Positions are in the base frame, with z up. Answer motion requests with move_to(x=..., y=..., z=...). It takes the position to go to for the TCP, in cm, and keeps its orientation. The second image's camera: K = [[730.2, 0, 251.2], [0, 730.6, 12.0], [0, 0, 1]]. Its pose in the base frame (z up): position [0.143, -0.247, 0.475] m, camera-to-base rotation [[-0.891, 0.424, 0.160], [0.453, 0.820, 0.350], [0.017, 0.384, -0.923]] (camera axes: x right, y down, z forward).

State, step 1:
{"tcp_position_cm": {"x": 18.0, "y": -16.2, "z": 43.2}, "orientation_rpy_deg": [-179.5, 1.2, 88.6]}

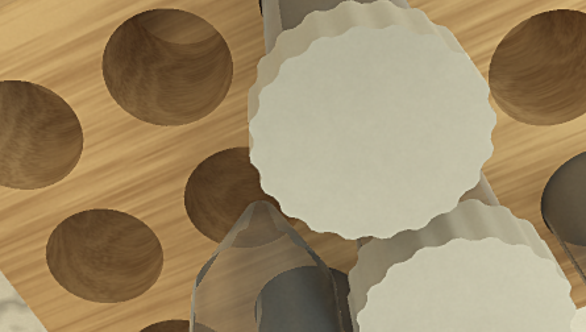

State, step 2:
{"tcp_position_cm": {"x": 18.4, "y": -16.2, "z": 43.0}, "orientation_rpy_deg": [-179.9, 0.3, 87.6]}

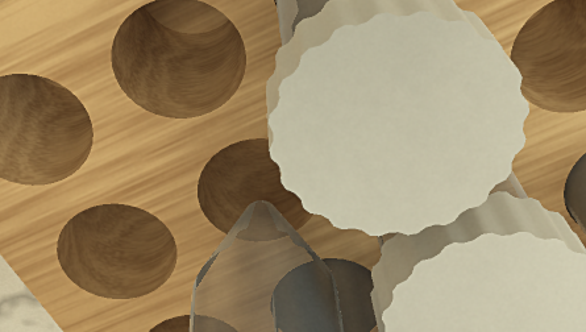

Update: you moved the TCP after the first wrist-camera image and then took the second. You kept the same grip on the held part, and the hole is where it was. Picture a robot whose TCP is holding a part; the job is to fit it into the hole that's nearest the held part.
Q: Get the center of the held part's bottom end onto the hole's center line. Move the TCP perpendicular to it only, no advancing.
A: move_to(x=18.4, y=-16.2, z=43.0)
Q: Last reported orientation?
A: [-179.9, 0.3, 87.6]
